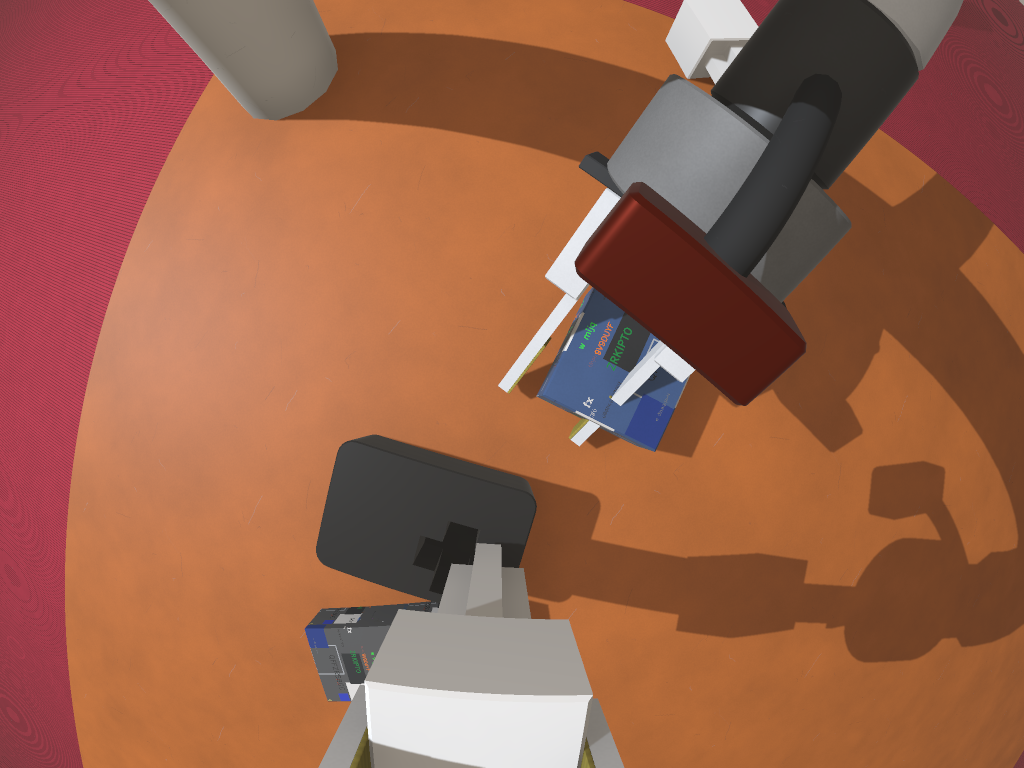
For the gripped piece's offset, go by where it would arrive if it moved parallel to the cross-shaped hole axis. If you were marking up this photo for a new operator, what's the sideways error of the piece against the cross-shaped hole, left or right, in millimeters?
Right, 15.2 mm

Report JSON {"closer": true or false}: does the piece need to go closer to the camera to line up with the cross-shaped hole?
{"closer": true}

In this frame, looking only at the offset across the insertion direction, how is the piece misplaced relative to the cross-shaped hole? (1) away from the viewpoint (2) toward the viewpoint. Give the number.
1

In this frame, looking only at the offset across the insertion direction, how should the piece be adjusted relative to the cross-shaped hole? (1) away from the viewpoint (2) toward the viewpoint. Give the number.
2

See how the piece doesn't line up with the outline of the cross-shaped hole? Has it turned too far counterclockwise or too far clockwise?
counterclockwise
